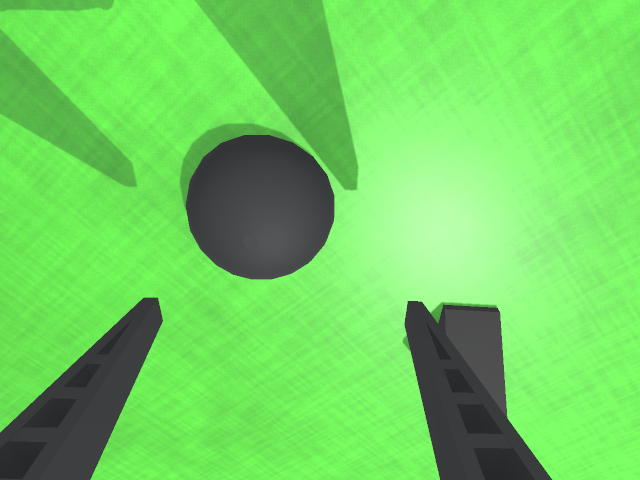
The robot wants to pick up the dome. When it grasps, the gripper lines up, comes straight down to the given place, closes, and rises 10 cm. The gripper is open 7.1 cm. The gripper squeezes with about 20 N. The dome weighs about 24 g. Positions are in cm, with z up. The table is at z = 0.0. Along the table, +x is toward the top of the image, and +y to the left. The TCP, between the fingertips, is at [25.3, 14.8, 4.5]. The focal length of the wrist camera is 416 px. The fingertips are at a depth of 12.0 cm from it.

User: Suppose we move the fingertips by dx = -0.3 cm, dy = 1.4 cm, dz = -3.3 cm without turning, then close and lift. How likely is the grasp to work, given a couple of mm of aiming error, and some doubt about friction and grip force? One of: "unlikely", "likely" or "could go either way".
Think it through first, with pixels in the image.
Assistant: Open fingertips: [153, 257] and [349, 260]
Their height above the table: 1.2 cm
Way in: clear.
The fingers overlap it by 1.2 cm from their tips.
They meet a corner or a slope.
That's too steep for friction to hold.
Answer: unlikely

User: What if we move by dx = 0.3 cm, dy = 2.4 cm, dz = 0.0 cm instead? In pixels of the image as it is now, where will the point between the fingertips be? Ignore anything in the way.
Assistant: [199, 303]

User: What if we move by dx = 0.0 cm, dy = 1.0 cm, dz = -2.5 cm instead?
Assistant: [260, 265]

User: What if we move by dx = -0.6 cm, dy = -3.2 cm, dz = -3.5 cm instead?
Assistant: [379, 264]

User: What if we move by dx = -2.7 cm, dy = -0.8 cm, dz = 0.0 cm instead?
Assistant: [311, 376]

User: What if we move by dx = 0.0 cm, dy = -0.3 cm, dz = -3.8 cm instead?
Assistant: [299, 245]

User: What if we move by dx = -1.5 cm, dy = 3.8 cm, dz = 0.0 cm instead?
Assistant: [161, 348]
